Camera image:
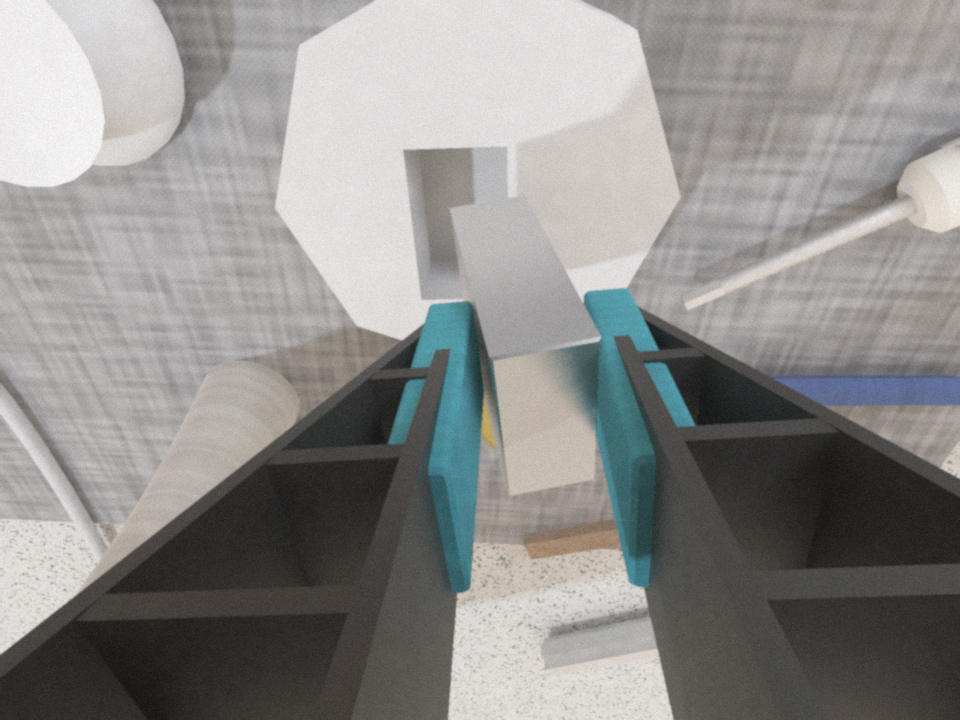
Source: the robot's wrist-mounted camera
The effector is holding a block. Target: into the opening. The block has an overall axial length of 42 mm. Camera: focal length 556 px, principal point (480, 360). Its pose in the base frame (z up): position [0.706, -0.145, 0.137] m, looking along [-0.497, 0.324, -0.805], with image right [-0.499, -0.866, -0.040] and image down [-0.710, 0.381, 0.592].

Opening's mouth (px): (460, 229)
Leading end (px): (494, 267)
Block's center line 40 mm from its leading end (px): (546, 417)
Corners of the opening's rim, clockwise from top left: (402, 149), (507, 146), (509, 298), (421, 300)
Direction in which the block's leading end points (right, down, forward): [-0.15, -0.63, 0.76]
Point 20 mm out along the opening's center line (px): (452, 274)
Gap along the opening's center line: 15.5 mm
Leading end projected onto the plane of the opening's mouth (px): (495, 233)

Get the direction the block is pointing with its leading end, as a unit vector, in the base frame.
[0.14, 0.14, -0.98]

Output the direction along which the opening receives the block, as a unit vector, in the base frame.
[0.00, 0.00, -1.00]

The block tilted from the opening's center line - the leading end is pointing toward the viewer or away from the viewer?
Toward

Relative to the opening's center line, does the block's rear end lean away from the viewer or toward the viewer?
Away

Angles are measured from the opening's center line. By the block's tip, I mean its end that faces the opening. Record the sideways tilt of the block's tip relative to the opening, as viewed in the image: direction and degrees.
Left, 11°

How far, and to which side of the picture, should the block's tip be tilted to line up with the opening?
11° to the right

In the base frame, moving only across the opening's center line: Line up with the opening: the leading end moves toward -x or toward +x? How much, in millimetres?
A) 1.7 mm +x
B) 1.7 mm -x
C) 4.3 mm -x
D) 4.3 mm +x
D

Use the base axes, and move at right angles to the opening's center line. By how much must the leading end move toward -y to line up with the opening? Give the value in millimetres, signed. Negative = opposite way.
-6.1

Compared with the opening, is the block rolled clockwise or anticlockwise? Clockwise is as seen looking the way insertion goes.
Anticlockwise

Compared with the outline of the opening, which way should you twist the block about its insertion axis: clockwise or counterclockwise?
Twist it clockwise.
